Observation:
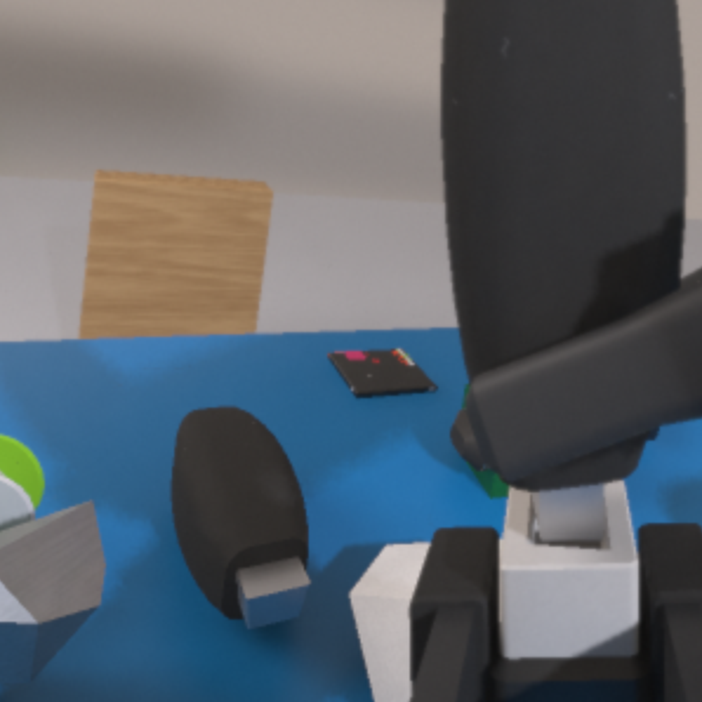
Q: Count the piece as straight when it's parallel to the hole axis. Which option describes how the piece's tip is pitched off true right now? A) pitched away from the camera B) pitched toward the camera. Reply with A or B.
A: A
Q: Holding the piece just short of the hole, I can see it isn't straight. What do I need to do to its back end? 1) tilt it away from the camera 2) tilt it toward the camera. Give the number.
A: 1
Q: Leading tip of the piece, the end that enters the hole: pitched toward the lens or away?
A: Away
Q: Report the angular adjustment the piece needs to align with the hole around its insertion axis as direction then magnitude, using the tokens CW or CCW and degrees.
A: CW 9
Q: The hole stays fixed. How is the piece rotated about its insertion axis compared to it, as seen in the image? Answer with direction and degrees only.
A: counterclockwise 9 degrees
